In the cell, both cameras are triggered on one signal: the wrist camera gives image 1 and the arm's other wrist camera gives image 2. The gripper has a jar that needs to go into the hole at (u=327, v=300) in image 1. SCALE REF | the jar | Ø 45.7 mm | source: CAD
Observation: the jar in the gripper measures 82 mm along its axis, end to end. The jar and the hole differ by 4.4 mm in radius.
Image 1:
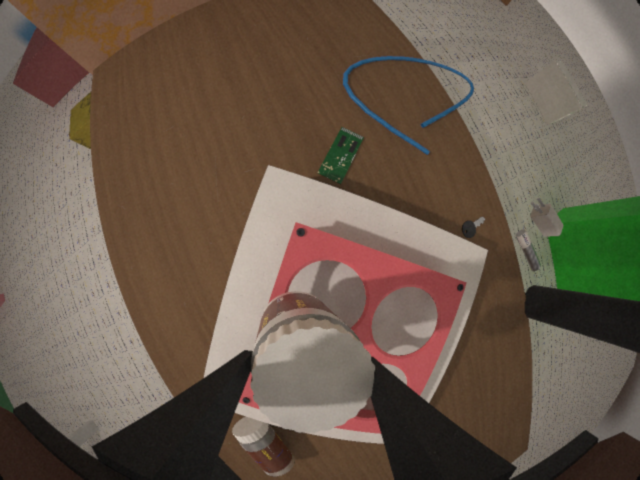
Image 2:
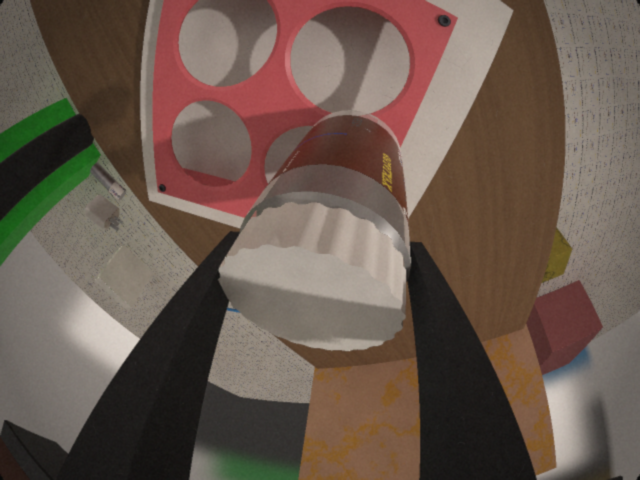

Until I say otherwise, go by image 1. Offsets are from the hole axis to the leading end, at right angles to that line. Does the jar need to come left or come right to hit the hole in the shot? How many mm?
Right, 22.4 mm

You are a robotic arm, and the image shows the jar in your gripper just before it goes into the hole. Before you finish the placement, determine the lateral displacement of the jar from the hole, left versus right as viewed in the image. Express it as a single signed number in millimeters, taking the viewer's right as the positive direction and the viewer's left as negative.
-22.4 mm

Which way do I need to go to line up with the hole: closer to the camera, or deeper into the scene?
Closer to the camera.

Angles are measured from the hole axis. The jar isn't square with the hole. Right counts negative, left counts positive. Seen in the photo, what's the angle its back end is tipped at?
-7°

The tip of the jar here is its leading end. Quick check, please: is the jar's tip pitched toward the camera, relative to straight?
No
